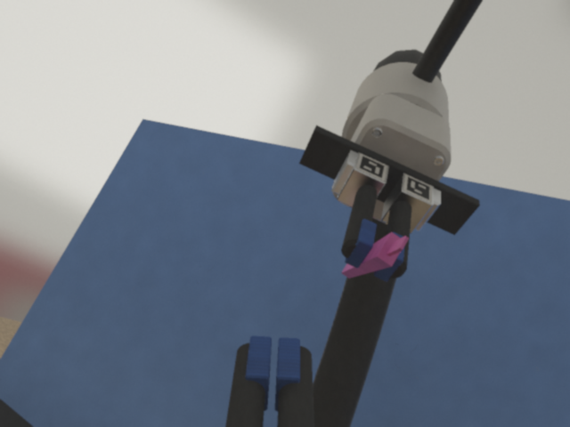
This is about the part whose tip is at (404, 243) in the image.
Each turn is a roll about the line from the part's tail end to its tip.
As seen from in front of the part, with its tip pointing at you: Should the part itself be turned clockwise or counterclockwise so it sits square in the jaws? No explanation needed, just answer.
Counterclockwise
